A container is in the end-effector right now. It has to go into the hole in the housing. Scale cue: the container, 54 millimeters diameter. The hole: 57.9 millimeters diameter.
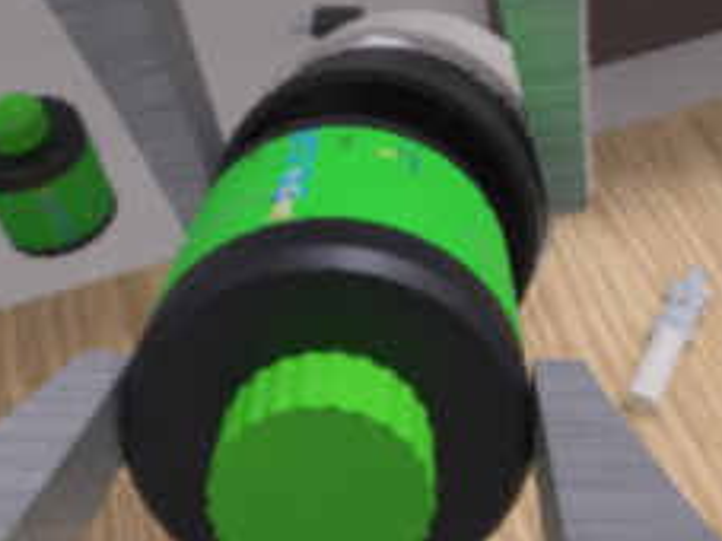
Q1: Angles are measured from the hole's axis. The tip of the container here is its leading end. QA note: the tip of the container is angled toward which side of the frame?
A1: Left
